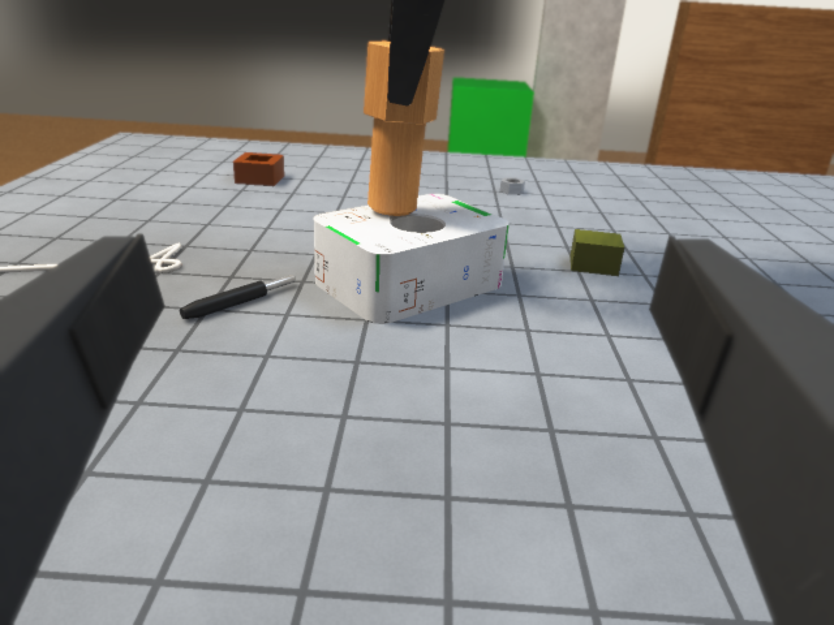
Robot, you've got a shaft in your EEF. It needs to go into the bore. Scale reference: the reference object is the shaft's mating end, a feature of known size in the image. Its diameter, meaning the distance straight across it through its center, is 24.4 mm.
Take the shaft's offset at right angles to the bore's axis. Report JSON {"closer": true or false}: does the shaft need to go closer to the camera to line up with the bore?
{"closer": true}
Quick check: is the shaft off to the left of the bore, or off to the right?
It's off to the left.
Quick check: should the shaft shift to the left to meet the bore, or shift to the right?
It should shift to the right.
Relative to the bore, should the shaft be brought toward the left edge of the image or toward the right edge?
It should be brought toward the right edge.
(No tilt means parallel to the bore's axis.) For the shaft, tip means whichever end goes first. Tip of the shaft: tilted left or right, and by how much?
Left by 3°
